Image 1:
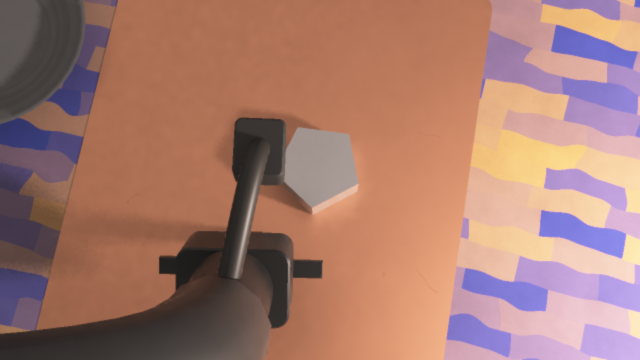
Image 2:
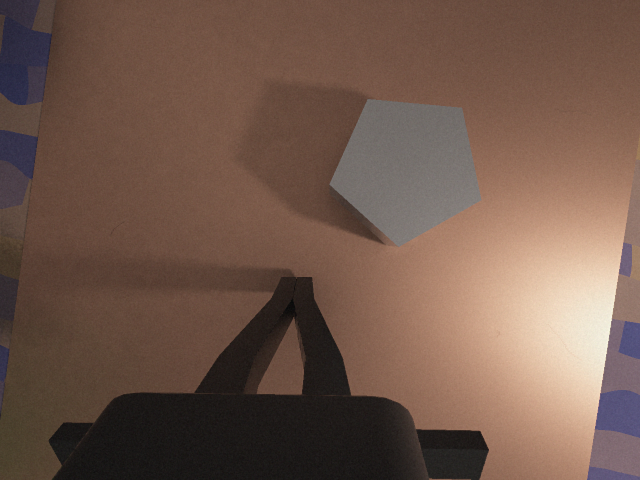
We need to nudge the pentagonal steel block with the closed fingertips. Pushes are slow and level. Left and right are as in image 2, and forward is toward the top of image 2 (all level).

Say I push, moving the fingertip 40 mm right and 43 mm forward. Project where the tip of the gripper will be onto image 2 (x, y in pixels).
(372, 204)

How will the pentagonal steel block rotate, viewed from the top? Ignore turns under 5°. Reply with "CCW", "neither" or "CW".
neither

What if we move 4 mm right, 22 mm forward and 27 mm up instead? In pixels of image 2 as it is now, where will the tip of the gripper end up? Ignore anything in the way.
(299, 246)
